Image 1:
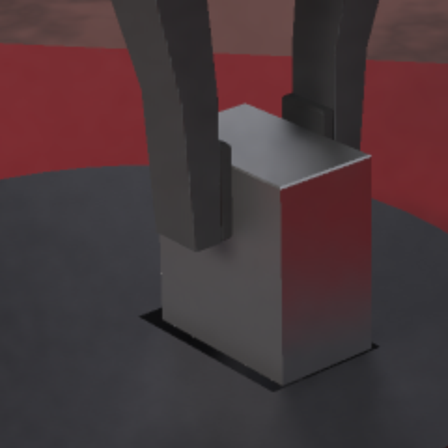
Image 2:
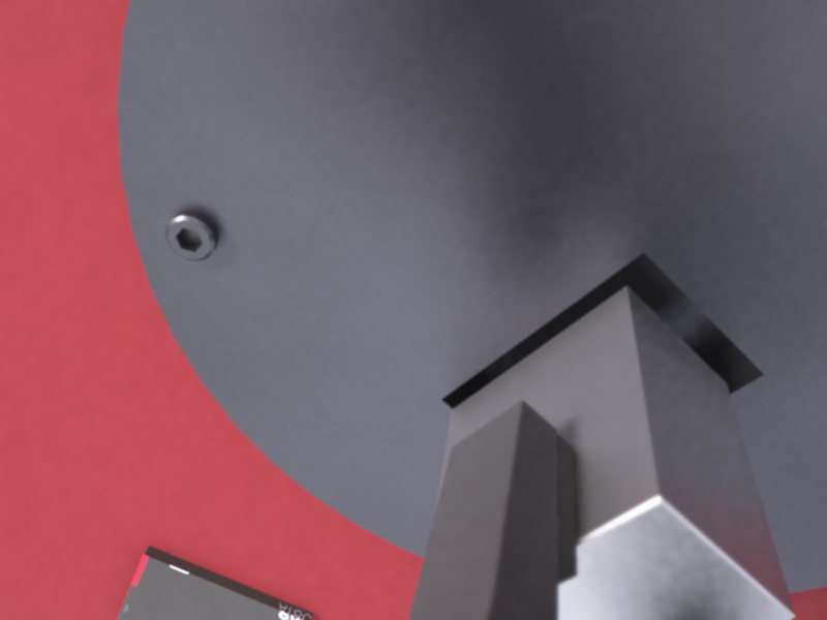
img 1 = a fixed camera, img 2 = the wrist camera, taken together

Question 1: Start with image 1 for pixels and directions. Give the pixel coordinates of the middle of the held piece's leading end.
[264, 334]
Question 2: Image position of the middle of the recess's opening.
[256, 331]
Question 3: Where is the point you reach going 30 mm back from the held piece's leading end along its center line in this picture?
[262, 155]
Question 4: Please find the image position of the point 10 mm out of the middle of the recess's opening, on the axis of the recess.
[255, 272]
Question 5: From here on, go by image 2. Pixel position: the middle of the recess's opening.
[595, 387]
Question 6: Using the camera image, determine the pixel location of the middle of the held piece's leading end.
[583, 396]
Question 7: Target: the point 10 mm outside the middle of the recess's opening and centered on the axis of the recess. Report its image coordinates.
[599, 444]
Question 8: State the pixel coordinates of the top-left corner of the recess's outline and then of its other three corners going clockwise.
[441, 399], [643, 252], [764, 374], [556, 495]
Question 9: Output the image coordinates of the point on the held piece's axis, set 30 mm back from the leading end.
[594, 606]
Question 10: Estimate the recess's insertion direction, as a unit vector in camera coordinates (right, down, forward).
[0.14, -0.54, 0.83]
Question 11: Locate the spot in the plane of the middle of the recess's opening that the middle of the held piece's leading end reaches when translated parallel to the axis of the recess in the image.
[583, 395]
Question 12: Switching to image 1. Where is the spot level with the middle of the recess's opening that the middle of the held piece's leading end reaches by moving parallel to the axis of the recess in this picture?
[264, 335]
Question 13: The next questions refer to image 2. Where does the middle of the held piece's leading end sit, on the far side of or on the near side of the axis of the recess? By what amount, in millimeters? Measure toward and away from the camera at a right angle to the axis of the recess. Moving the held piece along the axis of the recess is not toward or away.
Far side, 1.1 mm
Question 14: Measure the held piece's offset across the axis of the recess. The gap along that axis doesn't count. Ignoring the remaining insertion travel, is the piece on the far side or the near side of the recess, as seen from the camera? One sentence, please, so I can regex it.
It is on the far side.
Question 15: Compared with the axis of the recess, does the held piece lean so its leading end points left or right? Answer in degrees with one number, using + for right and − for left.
0
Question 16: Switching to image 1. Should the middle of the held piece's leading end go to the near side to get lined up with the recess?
No
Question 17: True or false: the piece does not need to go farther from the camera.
False
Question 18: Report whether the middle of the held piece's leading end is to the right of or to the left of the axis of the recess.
Right
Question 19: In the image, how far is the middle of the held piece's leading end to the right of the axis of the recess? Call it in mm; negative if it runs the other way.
1.2
